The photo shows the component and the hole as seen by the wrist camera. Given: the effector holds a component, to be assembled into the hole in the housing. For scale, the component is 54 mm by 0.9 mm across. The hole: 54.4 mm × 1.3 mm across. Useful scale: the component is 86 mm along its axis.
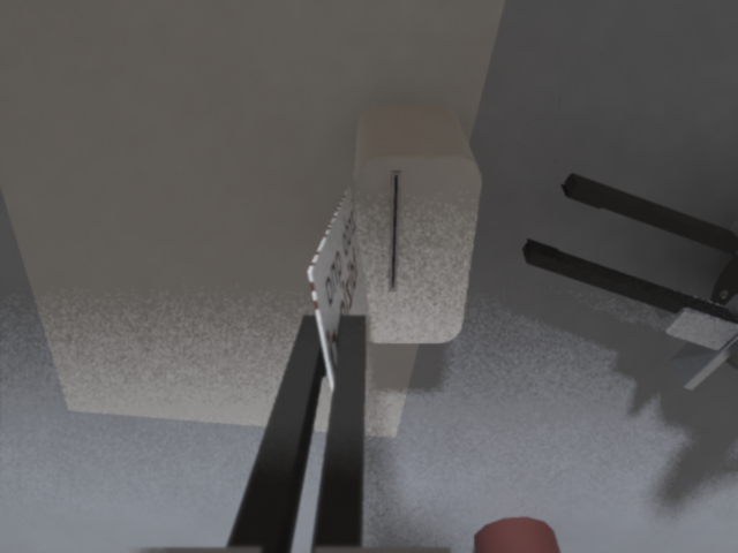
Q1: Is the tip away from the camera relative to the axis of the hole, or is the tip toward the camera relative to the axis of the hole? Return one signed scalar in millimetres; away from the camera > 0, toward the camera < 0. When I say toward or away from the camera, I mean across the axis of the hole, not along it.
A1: +3

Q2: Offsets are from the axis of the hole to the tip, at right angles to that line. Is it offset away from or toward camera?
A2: Away

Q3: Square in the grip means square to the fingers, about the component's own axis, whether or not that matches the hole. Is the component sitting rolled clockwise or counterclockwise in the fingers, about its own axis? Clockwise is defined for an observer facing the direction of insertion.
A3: counterclockwise

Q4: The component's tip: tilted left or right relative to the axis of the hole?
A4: right

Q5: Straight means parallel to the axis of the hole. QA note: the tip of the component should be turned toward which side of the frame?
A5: Left

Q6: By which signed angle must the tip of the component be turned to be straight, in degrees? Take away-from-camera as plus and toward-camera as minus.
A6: -12°

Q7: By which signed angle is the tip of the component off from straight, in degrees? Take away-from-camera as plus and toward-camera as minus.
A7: +12°

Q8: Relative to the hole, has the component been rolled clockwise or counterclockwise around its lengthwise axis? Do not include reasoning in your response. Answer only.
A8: counterclockwise
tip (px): (358, 249)
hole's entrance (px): (394, 235)
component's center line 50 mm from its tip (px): (344, 304)
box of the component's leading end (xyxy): [348, 188, 368, 305]
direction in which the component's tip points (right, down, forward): [0.07, -0.39, 0.92]
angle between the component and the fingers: 8°
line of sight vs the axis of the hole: 31°
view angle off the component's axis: 21°
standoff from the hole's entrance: 6 mm
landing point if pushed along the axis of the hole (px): (359, 242)
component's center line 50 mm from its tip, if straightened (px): (356, 330)
